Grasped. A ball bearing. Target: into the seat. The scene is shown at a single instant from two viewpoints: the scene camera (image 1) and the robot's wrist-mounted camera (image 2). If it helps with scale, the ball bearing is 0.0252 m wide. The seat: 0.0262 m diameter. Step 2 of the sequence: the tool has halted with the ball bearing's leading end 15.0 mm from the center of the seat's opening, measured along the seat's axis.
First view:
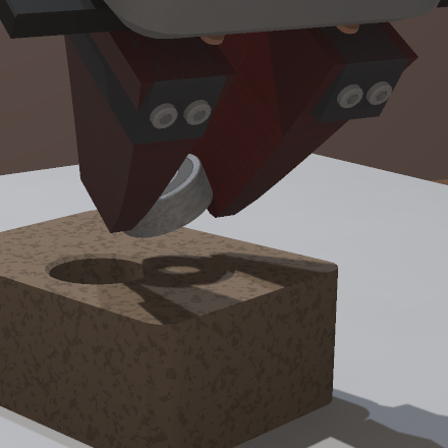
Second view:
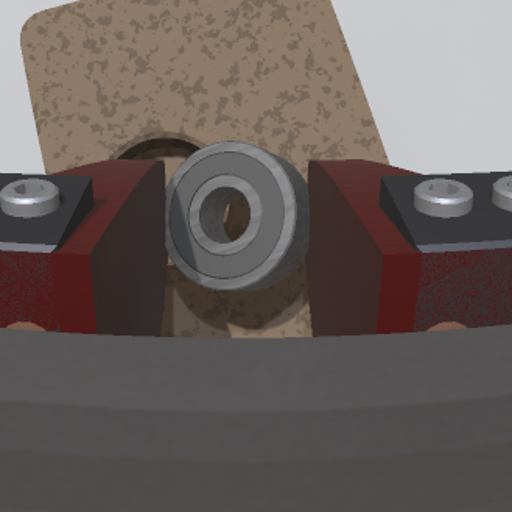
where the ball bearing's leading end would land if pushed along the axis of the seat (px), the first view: (166, 265)
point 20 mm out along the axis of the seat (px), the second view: (152, 180)
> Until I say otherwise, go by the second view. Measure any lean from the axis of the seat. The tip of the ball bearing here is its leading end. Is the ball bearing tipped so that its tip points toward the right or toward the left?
Its tip points toward the right.
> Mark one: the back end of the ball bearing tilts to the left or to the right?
left
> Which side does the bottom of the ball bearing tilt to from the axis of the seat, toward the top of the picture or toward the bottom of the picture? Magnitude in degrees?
2.1 degrees up
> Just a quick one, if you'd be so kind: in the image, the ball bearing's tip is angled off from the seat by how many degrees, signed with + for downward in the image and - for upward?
-2.1°
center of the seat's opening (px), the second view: (163, 199)
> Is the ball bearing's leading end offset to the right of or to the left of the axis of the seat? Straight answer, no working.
right
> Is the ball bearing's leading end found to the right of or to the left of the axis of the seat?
right
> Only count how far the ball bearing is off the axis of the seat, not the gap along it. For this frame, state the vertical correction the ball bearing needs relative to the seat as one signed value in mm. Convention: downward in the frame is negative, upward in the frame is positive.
+6.1 mm
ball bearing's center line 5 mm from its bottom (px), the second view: (235, 217)
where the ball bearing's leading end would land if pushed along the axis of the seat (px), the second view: (246, 230)
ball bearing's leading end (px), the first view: (166, 209)
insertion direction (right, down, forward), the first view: [0.03, 0.96, 0.29]
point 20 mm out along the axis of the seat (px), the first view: (98, 193)
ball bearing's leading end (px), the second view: (247, 219)
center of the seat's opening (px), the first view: (99, 268)
